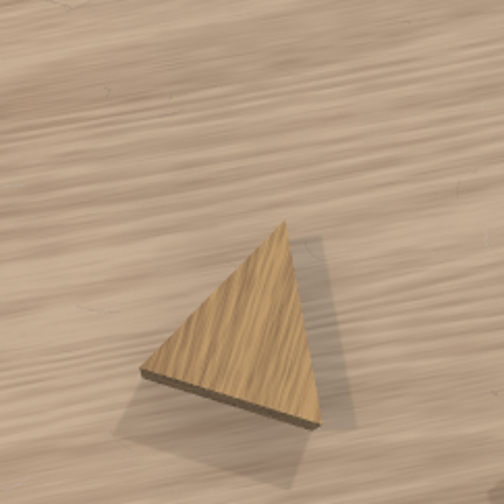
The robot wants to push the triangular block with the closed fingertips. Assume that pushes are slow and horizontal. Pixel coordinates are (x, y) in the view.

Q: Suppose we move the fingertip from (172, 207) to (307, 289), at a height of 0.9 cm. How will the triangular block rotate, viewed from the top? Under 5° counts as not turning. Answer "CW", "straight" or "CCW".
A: CW
